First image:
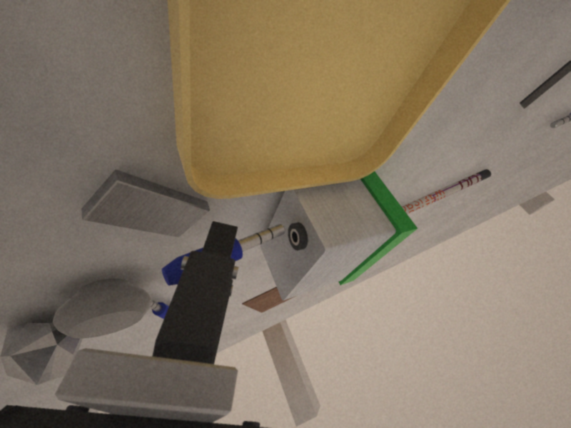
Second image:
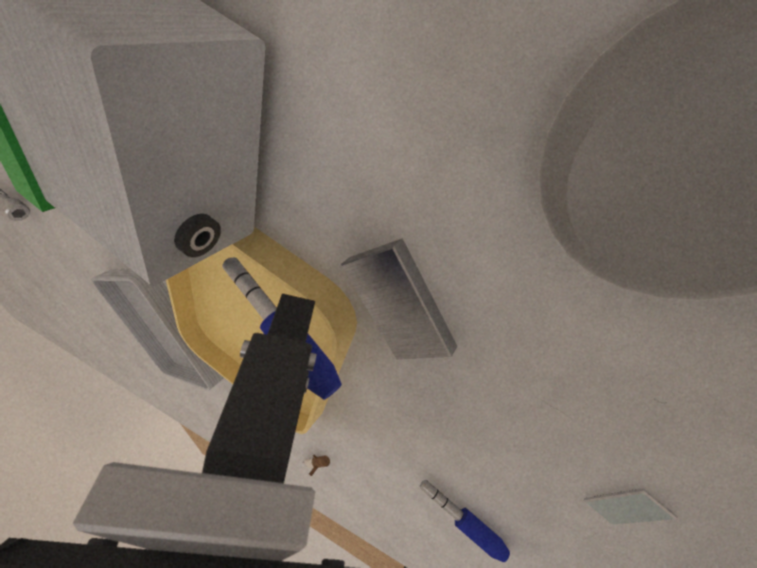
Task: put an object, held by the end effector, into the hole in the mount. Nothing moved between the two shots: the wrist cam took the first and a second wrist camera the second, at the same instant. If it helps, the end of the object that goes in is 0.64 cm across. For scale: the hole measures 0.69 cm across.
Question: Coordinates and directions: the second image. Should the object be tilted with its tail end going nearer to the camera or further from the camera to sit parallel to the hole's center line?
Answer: further
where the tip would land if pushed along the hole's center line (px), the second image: (211, 248)
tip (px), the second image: (228, 261)
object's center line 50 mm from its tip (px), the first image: (197, 263)
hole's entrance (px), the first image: (294, 237)
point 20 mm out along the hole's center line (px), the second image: (243, 270)
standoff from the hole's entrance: 9 mm
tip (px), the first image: (282, 228)
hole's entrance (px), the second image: (202, 238)
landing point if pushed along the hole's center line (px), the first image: (296, 225)
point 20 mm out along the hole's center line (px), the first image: (263, 243)
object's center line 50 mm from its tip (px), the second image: (308, 361)

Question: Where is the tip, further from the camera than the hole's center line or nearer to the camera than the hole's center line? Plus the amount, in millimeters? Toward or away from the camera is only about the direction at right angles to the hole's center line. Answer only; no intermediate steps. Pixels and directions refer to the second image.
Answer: further, 8 mm

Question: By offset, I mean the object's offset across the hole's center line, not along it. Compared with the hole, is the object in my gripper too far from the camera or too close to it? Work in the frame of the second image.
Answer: It's too far from the camera.

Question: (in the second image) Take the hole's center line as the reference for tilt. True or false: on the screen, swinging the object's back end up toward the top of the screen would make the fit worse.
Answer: False

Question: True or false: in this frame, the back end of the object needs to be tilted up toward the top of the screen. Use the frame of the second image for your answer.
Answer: True
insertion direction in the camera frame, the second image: [-0.80, -0.58, 0.14]
